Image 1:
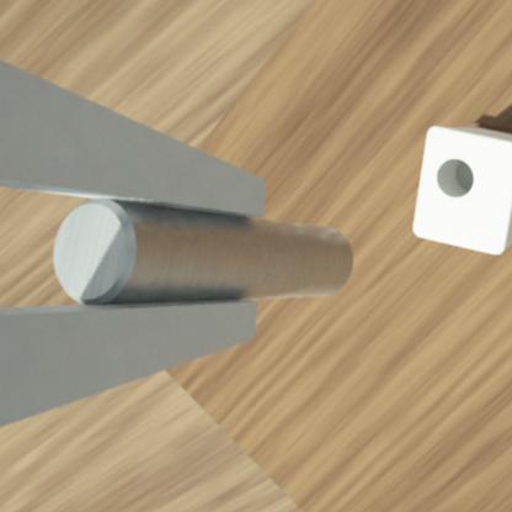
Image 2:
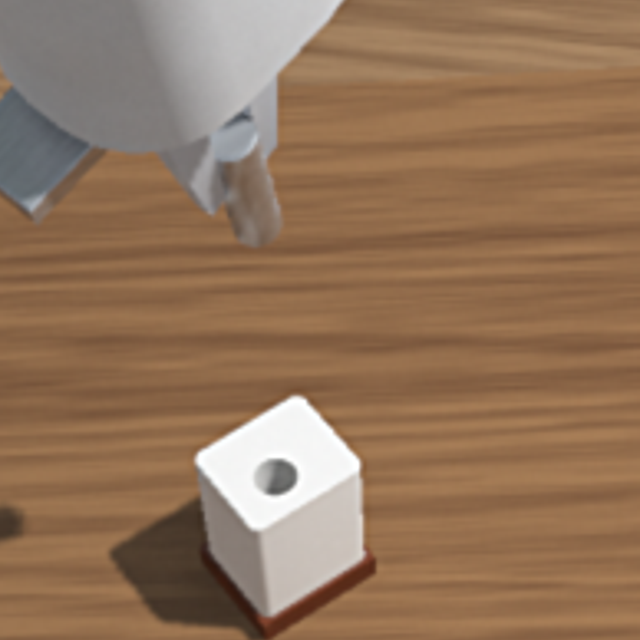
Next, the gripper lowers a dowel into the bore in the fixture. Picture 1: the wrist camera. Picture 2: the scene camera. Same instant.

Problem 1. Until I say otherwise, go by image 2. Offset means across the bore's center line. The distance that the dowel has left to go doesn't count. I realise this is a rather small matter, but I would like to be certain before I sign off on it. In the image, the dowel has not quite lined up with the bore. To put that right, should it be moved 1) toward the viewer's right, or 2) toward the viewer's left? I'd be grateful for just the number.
2
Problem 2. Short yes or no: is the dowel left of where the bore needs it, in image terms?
No
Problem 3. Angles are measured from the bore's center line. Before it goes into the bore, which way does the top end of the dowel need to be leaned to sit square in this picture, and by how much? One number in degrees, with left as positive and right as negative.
-6°
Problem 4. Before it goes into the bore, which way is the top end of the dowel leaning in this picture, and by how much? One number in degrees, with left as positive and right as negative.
6°
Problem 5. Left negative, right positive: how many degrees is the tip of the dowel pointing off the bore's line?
6°
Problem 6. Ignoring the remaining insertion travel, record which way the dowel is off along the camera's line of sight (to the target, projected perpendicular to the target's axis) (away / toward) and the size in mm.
Away, 10 mm
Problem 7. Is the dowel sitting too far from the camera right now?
Yes
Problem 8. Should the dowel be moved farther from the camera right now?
No
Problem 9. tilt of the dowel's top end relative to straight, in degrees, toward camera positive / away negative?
+14°
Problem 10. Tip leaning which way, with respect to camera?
Away from the camera.
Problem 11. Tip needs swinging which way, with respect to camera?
Toward the camera.
